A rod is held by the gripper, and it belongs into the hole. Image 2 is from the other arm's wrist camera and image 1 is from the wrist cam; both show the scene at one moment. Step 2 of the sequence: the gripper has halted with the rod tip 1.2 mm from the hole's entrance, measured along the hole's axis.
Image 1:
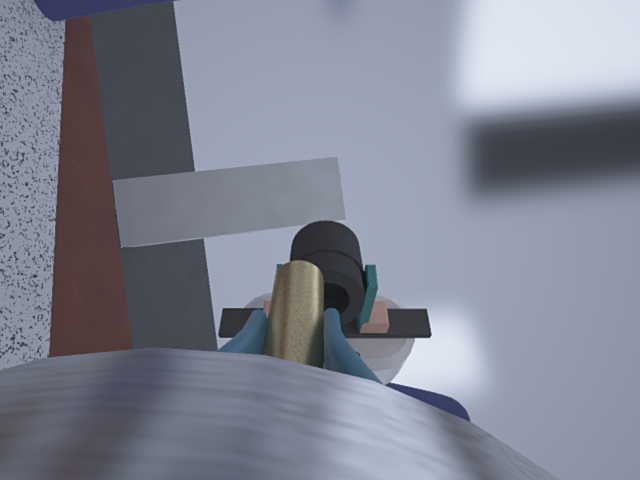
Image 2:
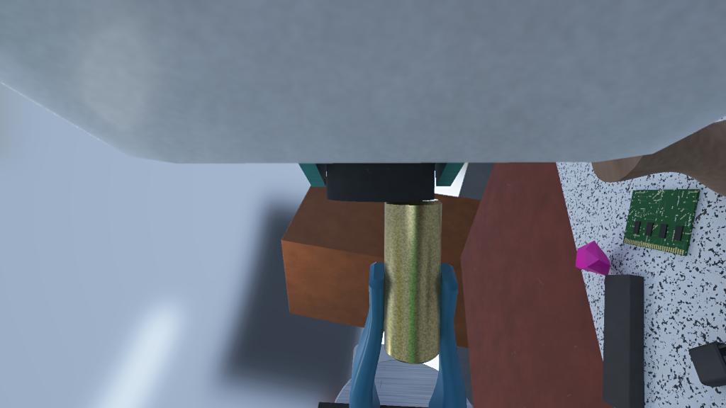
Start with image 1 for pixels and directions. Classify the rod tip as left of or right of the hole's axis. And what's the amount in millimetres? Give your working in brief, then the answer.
Tip at (299, 278), hole at (326, 300)
Gap along the axis ≈ 1.2 mm
Pushed straight in, it lands at (299, 276)
Its miss has a component of 27.8 px left
Scale that way ≈ 2.29 px/mm
Offset = 27.8 / 2.29 = 12.1 mm
Final answer: left, 12.1 mm
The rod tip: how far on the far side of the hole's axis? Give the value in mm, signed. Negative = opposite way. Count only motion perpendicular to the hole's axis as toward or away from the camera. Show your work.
Image 1: tip at (299, 278), hole at (326, 300)
Image 2: tip at (412, 199), hole at (380, 198)
Let g be the gap along the axis, d the offset away from image 1's camera, and s the offset to the right in image 1
s ≈ -12.2 mm
In image 1 it looks -9.6 mm out along the axis: 0.67 g + 0.74 d + 0.04 s = -9.6
In image 2 it looks 0.4 mm out along the axis: 1.0 g + 0.06 d = 0.4
Solving: g = 1.2 mm, d = -13.4 mm
Final answer: -13.4
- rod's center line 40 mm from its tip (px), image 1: (293, 354)
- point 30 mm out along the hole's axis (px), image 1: (327, 354)
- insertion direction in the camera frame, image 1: [0.00, -0.54, 0.84]
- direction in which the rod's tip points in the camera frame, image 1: [0.00, -0.54, 0.84]
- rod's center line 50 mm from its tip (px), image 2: (411, 332)
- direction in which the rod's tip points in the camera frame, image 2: [0.00, -1.00, -0.07]
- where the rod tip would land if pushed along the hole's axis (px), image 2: (412, 196)
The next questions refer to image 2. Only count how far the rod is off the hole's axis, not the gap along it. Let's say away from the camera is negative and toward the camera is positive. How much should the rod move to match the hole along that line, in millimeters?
+14.4 mm
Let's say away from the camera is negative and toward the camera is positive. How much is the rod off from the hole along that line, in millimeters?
-14.4 mm
